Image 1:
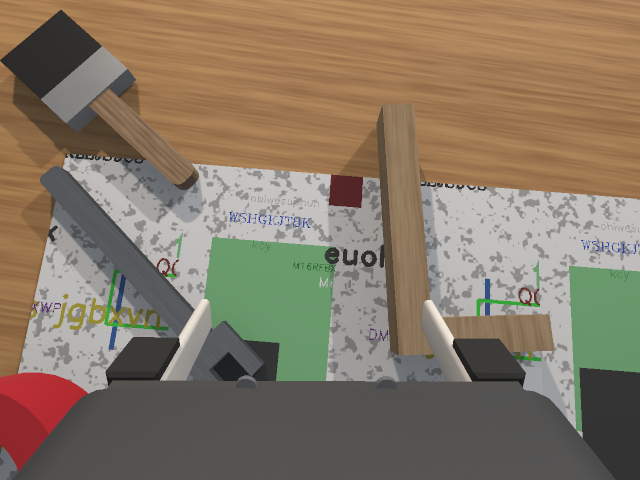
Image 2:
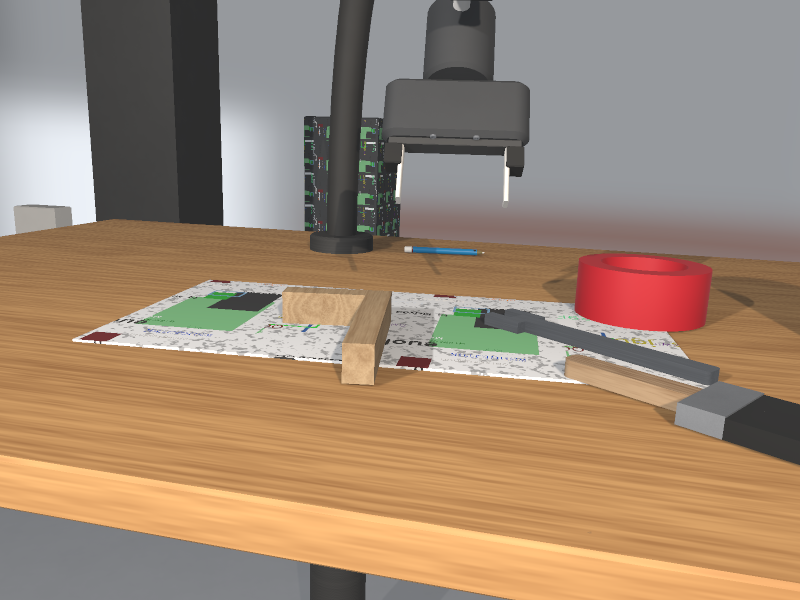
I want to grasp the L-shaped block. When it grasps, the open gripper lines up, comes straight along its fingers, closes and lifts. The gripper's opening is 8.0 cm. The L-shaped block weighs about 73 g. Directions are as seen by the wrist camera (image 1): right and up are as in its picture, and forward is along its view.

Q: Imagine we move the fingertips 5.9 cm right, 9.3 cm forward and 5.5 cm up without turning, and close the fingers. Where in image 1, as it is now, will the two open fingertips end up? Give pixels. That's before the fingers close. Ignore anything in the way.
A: [348, 197] and [477, 197]

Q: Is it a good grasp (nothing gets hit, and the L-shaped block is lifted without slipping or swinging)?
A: Yes

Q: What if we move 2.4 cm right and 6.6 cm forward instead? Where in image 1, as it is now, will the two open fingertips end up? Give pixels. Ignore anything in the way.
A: [288, 291] and [433, 291]

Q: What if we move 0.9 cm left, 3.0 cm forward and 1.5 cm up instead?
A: [209, 267] and [384, 268]

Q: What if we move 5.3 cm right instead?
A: [352, 314] and [563, 315]

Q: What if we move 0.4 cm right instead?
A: [221, 314] and [432, 315]
